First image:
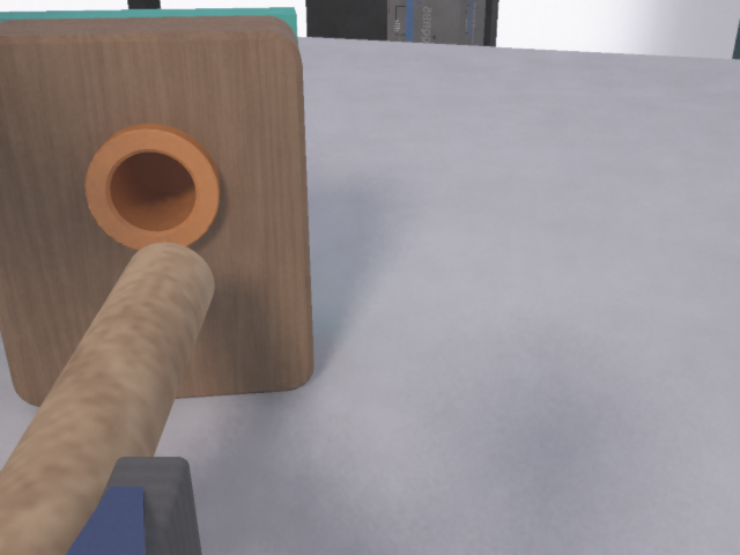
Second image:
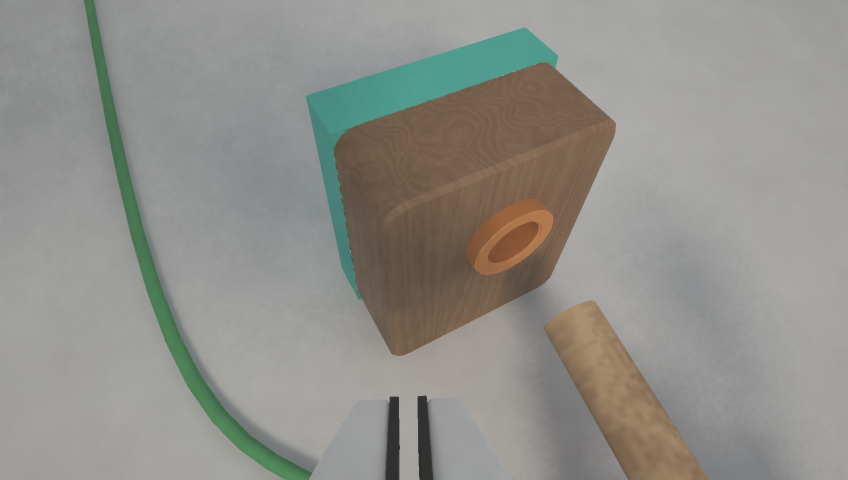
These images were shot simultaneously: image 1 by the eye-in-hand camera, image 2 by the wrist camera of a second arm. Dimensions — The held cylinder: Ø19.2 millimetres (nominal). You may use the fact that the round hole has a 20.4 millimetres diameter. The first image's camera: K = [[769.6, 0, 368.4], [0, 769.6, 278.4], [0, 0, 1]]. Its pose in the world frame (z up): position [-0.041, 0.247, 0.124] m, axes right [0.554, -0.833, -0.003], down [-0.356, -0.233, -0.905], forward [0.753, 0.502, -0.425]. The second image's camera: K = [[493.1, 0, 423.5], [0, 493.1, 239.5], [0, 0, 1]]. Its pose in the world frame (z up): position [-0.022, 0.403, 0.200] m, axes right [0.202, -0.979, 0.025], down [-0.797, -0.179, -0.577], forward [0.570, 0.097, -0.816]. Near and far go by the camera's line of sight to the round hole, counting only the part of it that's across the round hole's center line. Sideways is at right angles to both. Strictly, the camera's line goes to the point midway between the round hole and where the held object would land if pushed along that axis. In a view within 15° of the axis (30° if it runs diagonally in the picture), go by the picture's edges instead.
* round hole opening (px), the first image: [152, 193]
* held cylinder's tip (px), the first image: [170, 282]
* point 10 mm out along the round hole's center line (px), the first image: [147, 207]
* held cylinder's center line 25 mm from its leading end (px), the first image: [140, 344]
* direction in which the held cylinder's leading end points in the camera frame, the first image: [0.00, -0.47, 0.88]
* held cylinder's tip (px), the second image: [569, 316]
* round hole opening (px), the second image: [515, 244]
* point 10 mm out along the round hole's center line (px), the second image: [532, 267]
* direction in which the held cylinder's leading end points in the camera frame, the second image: [-0.37, -0.79, 0.49]
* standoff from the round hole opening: 26.8 mm
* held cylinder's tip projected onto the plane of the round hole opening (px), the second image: [522, 256]
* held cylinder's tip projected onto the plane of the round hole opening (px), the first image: [182, 236]
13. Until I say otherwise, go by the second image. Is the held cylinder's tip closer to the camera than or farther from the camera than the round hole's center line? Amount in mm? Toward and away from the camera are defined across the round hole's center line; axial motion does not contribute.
12.8 mm farther
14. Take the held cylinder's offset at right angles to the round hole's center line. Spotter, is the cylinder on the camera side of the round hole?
No
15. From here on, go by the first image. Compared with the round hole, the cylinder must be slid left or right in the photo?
Left
